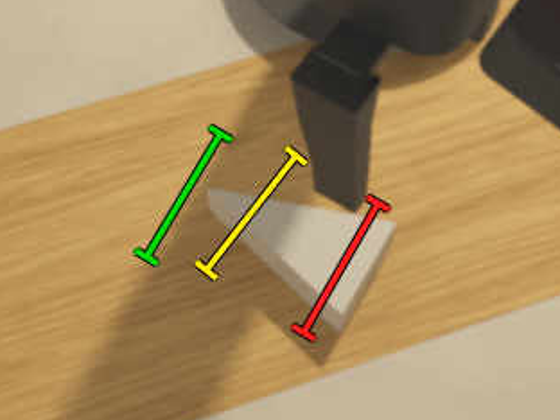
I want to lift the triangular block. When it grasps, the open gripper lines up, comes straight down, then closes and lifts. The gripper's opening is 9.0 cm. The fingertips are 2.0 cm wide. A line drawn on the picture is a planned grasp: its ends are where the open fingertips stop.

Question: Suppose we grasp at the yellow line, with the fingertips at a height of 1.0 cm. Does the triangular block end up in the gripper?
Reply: Yes.
